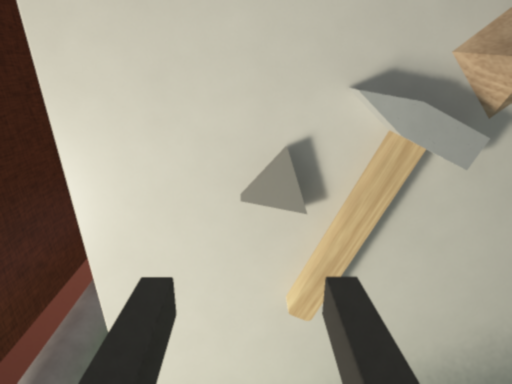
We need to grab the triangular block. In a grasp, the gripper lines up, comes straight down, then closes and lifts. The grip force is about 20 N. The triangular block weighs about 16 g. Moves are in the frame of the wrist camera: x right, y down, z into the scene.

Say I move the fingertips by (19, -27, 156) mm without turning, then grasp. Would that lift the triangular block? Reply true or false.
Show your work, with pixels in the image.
Open fingertips: (248, 198) and (308, 198)
Their height above the table: 9 mm
Way in: a finger hits the triangular block at (248, 202).
Answer: false
